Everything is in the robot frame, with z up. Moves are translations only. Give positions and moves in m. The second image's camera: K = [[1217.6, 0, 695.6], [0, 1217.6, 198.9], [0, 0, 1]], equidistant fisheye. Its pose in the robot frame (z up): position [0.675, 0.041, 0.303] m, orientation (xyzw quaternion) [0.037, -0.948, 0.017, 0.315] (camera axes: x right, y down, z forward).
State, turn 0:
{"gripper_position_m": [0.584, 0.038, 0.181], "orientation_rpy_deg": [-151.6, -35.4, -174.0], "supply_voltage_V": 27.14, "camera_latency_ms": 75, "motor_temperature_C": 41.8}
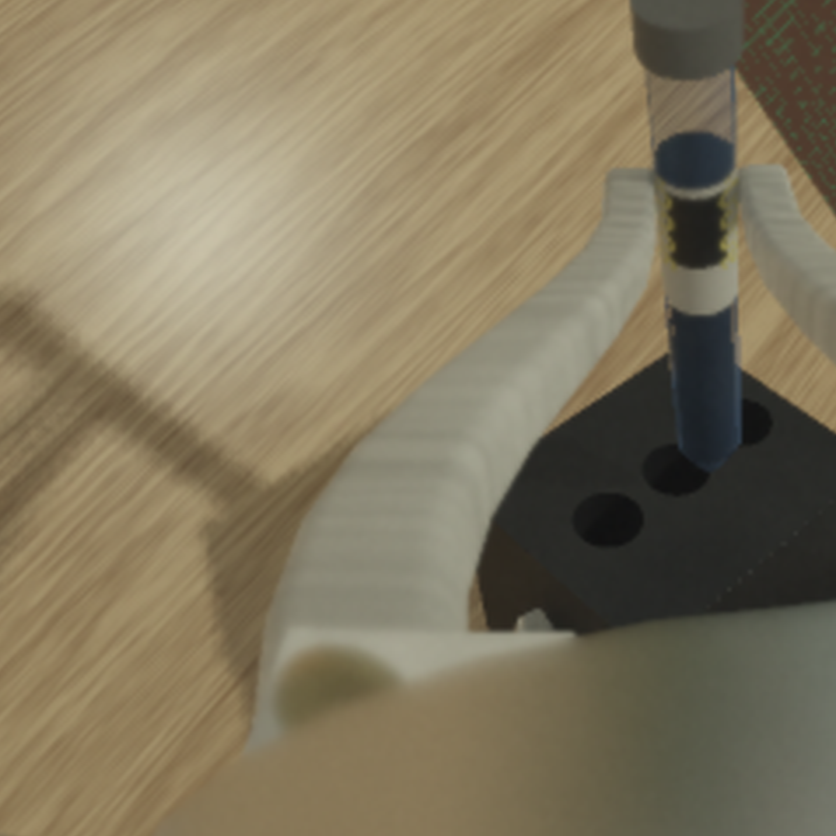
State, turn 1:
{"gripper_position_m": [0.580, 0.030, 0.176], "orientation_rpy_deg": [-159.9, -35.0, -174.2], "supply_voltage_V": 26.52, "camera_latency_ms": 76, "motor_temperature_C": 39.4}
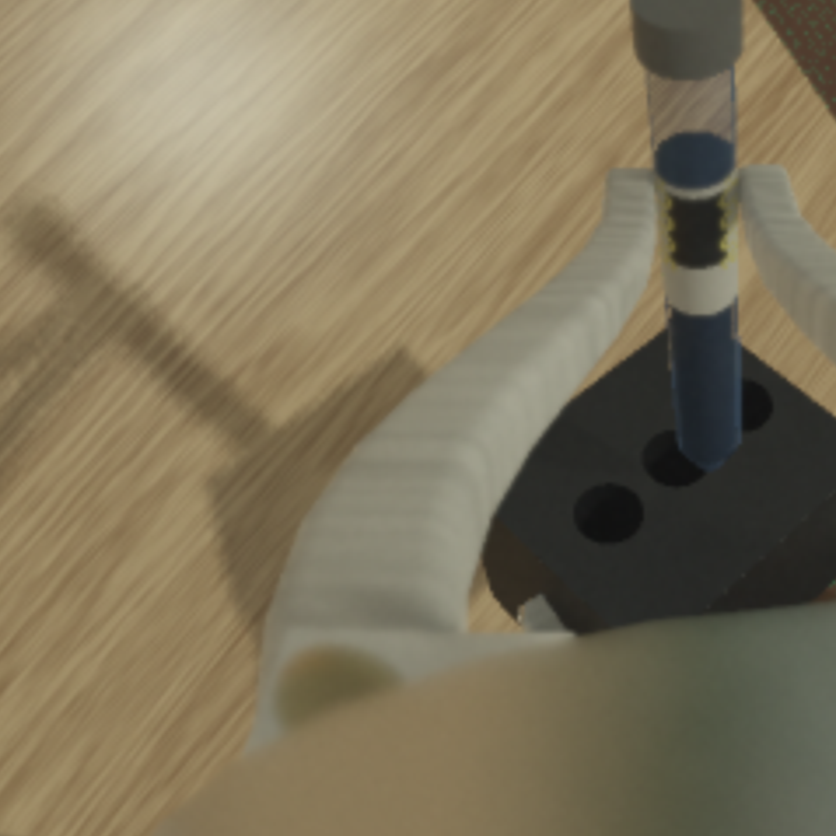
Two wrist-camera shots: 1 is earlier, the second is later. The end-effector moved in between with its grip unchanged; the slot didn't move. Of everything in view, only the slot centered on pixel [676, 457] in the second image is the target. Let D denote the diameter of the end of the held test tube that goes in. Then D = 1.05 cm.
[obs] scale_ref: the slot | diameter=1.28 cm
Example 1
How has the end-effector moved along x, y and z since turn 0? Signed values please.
[-0.004, -0.008, -0.005]

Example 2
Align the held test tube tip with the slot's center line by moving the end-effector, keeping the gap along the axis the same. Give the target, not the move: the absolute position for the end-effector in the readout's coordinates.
[0.581, 0.024, 0.168]
